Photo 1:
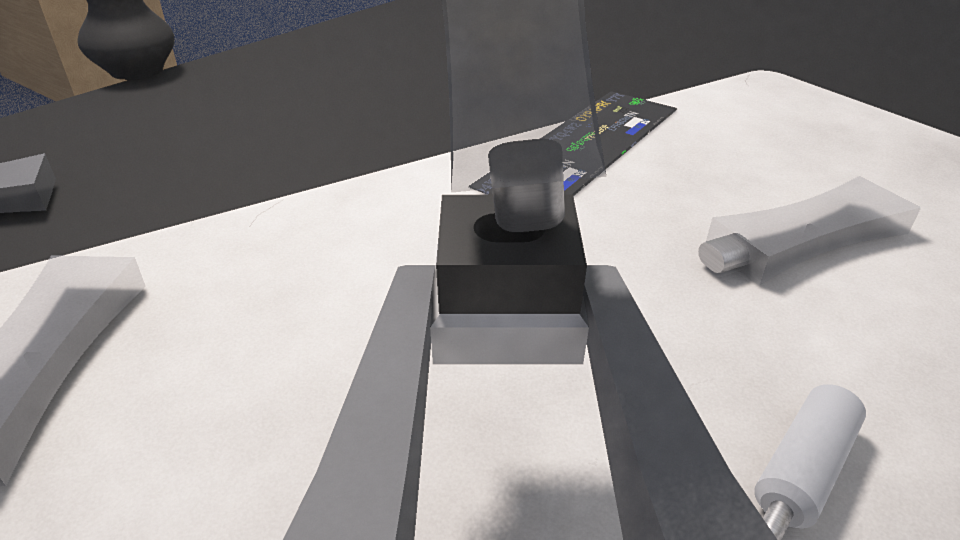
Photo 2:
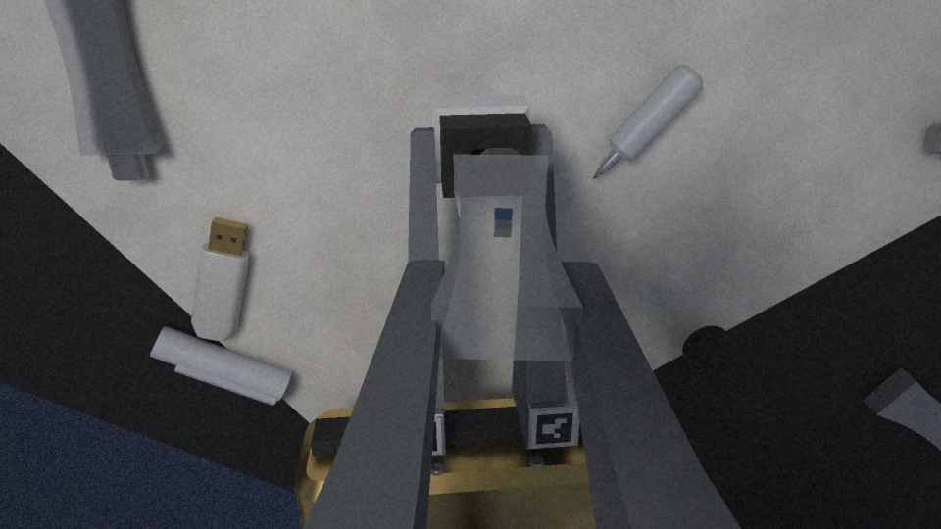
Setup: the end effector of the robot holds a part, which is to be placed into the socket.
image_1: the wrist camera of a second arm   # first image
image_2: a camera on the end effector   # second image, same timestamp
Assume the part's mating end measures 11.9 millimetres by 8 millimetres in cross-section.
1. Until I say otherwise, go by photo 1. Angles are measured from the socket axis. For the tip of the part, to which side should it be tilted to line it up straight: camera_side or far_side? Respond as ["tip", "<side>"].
["tip", "far_side"]
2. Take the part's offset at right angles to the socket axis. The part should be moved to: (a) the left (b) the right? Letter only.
a
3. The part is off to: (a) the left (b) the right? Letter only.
b
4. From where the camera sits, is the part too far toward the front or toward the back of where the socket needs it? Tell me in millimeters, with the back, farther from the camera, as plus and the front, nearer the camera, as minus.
+1.3 mm
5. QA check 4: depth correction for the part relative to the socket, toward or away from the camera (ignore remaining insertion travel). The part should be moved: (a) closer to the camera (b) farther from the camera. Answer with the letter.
a
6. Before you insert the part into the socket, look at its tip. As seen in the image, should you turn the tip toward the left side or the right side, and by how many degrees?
The left side, 7 degrees
